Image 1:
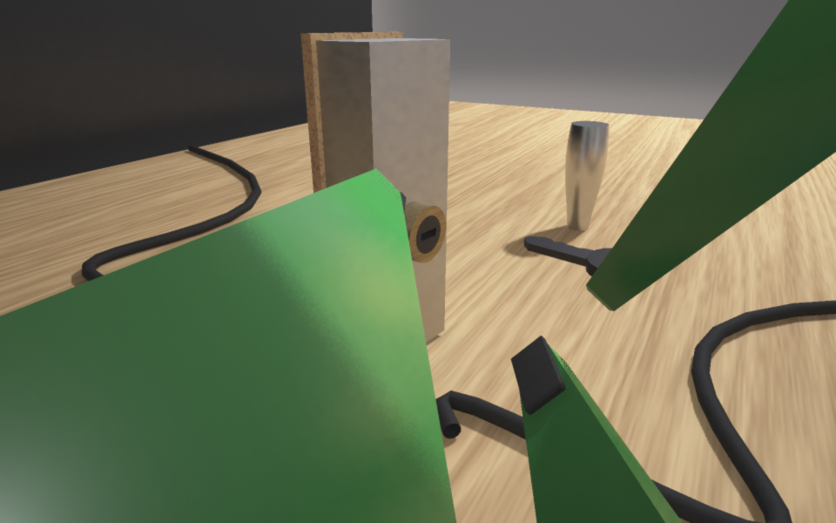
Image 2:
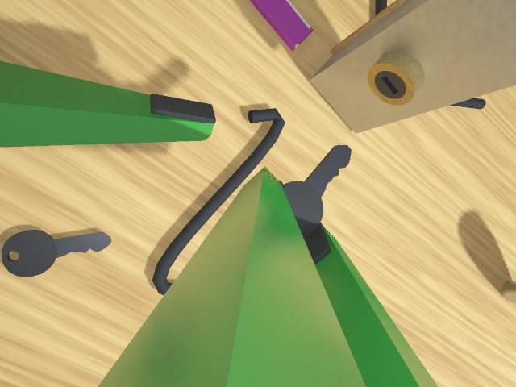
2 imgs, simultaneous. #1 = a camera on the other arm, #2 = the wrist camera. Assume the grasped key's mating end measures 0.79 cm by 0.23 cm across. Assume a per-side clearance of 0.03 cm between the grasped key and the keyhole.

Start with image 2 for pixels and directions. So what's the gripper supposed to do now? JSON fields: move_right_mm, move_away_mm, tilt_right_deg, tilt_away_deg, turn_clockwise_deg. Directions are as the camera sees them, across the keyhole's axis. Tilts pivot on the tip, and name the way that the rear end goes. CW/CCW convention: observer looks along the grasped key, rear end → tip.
{"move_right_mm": -2.5, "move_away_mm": 6.9, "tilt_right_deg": 1, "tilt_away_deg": 0, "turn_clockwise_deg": 0}
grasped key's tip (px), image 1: [525, 240]
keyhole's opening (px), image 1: [428, 234]
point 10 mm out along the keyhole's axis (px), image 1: [451, 241]
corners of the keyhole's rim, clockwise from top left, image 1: [420, 234], [436, 227], [435, 235], [420, 242]
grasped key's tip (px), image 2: [347, 147]
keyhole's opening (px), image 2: [389, 85]
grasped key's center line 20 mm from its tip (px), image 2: [314, 188]
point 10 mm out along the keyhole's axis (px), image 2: [376, 101]
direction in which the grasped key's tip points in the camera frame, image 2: [0.63, -0.72, 0.28]
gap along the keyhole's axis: 38.2 mm
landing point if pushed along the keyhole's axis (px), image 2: [403, 79]
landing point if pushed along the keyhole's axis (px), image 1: [428, 215]

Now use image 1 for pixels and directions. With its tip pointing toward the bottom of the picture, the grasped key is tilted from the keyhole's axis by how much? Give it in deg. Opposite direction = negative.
0
